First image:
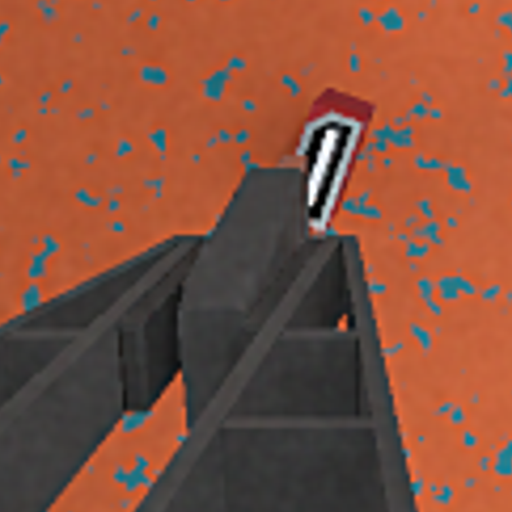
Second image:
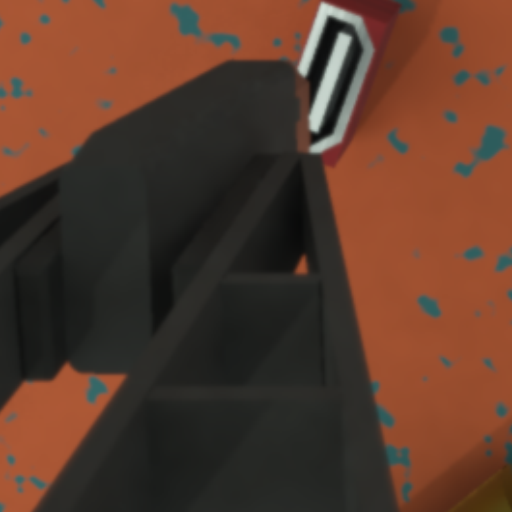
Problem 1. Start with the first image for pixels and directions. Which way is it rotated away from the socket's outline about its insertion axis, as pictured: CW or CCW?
CCW
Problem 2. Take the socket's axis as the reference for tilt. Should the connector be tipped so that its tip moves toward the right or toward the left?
Its tip should move toward the right.
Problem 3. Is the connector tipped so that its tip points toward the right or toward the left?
Its tip points toward the left.
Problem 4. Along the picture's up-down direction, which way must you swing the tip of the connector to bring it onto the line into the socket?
Downward
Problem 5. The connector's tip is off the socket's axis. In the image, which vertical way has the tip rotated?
Up
